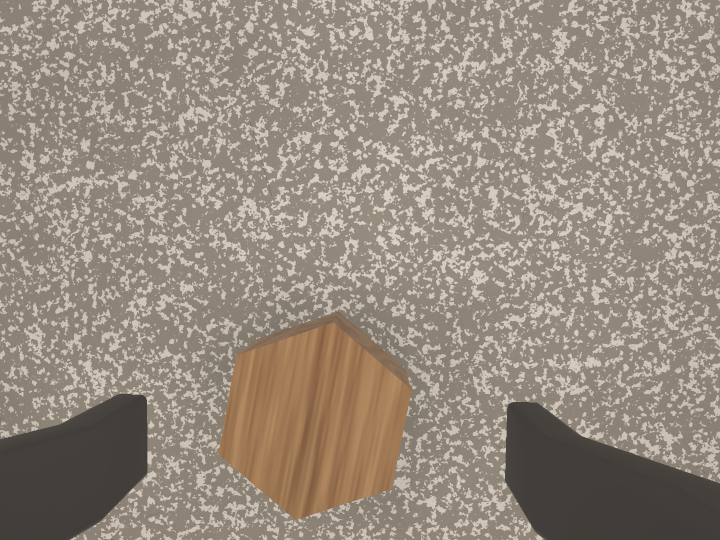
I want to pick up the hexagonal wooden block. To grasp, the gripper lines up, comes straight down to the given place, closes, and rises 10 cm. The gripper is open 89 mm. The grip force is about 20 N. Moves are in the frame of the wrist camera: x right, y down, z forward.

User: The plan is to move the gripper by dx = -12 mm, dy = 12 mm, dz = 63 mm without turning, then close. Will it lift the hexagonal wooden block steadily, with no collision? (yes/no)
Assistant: yes

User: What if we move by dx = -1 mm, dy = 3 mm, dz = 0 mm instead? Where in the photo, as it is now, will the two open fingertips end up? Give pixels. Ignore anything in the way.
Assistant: (144, 450) and (503, 458)

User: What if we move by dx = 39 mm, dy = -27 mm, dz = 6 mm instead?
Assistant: (306, 325) and (649, 331)

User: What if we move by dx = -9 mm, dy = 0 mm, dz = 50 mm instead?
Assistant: (185, 387) and (438, 392)
